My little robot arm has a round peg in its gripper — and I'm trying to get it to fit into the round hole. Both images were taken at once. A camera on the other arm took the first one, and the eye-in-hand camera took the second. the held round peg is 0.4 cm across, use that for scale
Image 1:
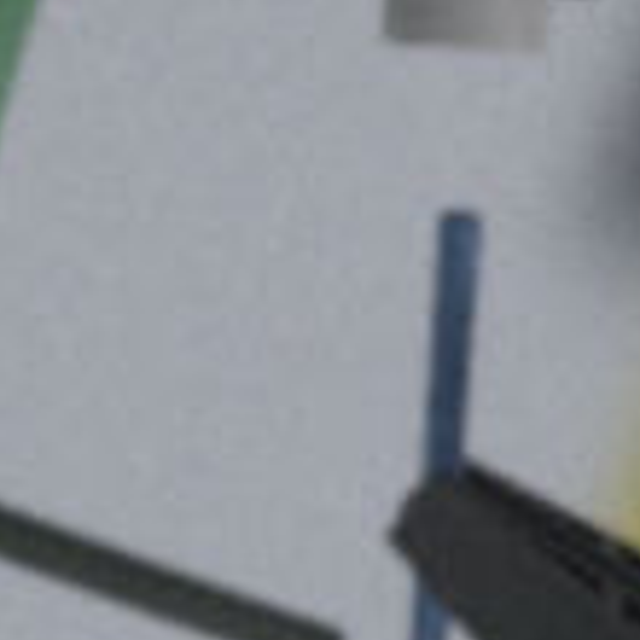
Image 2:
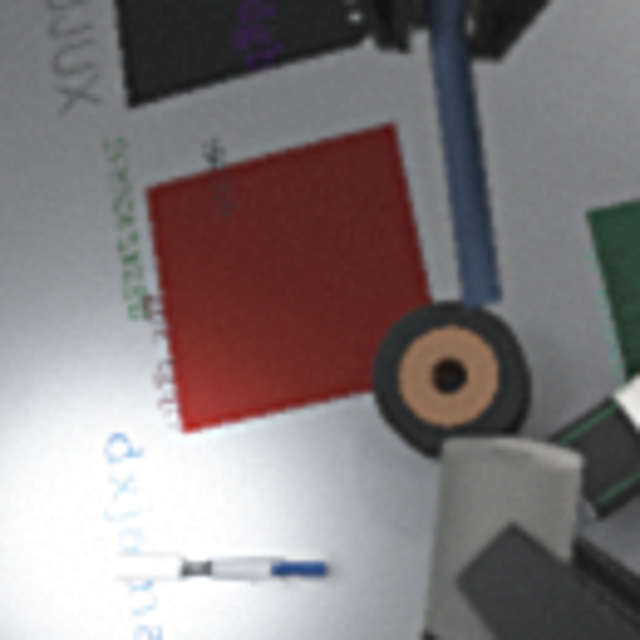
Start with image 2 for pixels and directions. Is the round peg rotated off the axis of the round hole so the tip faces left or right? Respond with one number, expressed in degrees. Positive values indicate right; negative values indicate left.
13
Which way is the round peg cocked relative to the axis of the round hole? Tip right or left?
Right
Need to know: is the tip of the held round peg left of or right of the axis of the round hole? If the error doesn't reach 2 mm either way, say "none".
Left
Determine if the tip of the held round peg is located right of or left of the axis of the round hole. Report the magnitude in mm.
Left, 5 mm
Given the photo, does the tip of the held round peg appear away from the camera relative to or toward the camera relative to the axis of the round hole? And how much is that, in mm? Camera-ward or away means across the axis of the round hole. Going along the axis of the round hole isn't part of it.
Toward, 1 mm
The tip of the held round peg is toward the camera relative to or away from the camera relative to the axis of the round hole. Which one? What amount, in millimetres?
Toward, 1 mm
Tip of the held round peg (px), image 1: [461, 216]
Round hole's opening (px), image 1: [464, 49]
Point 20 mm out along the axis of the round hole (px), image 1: [448, 284]
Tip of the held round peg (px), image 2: [482, 304]
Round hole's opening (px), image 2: [513, 452]
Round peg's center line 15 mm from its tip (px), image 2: [463, 153]
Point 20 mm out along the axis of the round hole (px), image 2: [536, 254]
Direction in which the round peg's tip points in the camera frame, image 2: [0.13, 0.98, 0.15]
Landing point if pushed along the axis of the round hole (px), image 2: [466, 448]
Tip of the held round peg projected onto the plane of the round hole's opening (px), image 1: [472, 50]
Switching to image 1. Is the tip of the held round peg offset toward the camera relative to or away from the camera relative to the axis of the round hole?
Away
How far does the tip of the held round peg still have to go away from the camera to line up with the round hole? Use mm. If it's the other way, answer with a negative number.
-5
